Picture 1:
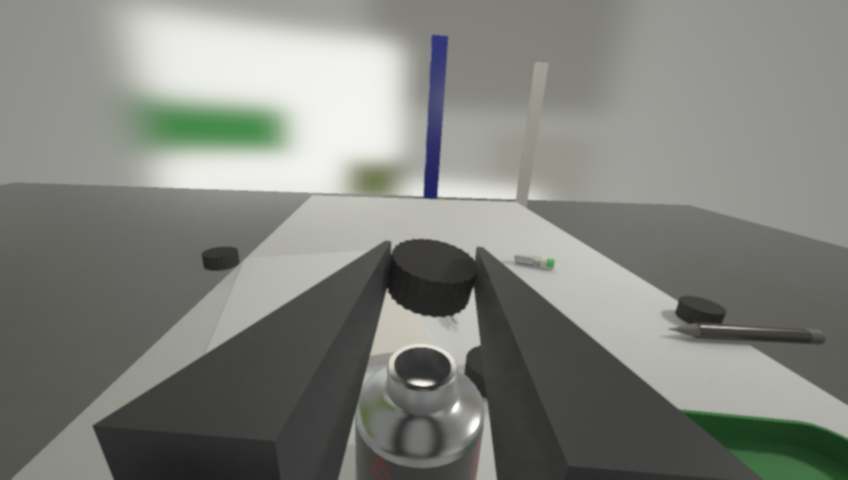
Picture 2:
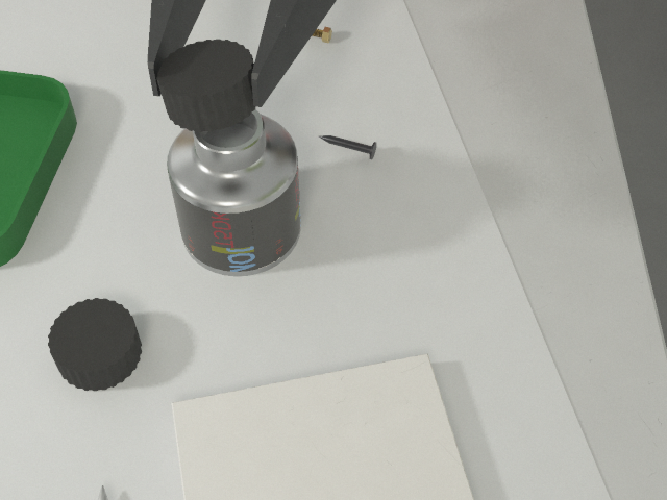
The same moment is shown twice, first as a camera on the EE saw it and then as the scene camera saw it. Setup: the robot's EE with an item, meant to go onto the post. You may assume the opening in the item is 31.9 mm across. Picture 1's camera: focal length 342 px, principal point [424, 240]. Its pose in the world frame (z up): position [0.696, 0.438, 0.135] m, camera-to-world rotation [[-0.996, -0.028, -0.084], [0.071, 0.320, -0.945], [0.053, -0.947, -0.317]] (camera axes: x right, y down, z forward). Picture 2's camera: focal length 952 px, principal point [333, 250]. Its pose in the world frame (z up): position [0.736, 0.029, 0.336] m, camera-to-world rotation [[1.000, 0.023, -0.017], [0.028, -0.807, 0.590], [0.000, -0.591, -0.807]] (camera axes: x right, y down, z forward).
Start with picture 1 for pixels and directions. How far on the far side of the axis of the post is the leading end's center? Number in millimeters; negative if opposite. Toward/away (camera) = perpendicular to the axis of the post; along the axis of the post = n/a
14.5
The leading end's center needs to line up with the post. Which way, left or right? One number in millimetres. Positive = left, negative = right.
0.3
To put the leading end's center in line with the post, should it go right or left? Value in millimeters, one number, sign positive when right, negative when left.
-0.3
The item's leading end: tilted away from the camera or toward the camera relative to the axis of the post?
away
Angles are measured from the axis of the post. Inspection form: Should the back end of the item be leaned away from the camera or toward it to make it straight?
The back end should be leaned 7° away from the camera.
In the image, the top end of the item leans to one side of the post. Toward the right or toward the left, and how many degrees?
Toward the right, 8°
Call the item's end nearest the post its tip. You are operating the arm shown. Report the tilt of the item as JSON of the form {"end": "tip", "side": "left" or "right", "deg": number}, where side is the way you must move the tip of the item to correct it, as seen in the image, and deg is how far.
{"end": "tip", "side": "right", "deg": 8}
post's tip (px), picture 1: [422, 364]
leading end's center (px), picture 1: [428, 290]
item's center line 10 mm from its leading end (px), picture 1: [432, 271]
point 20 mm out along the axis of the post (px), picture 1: [425, 325]
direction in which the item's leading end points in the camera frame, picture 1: [-0.18, 0.89, 0.43]
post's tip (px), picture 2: [228, 125]
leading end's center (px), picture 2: [213, 101]
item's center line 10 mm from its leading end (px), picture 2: [208, 81]
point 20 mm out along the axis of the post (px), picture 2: [224, 92]
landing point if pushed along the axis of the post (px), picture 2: [220, 150]
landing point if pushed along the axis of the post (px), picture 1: [424, 344]
